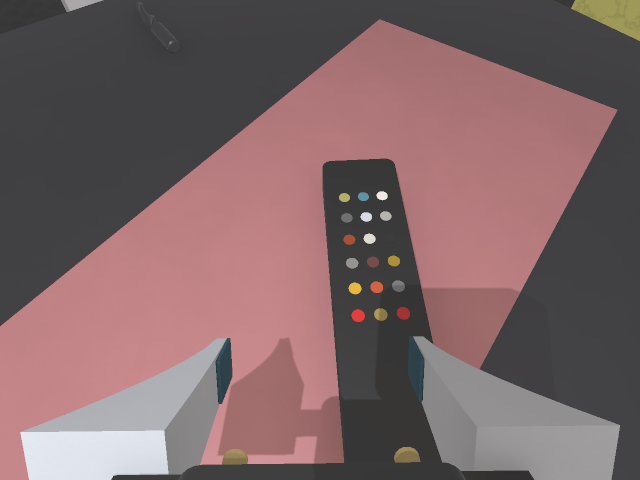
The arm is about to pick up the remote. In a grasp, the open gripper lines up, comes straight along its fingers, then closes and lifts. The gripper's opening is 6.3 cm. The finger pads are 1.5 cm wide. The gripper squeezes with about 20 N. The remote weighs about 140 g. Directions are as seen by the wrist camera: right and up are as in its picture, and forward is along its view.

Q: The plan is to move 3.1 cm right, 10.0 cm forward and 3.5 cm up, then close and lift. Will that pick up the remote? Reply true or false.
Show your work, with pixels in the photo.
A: Open fingertips: [319, 251] and [423, 250]
Their height above the table: 1.2 cm
Way in: clear.
The fingers overlap it by 1.8 cm from their tips.
Width at the pads: 4.9 cm
Once gripped, the pads press on it head-on.
Weight: about 140 g
Center of mass: [373, 288]
The pads can hold that.
Answer: true

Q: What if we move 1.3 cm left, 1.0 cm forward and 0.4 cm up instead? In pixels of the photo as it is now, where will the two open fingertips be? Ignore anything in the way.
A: [203, 340] and [368, 338]

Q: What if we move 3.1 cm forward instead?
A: [247, 336] and [392, 335]
